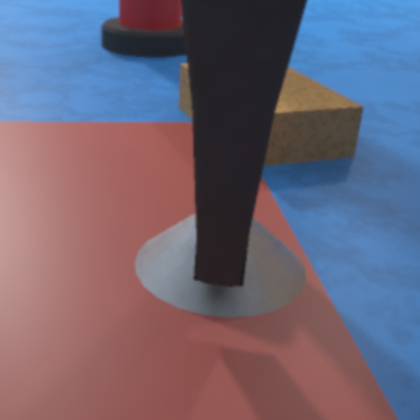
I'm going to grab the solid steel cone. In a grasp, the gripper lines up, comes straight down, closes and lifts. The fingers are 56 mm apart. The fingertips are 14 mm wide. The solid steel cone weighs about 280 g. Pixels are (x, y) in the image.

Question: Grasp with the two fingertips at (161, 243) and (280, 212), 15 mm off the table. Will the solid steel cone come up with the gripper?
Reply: No.
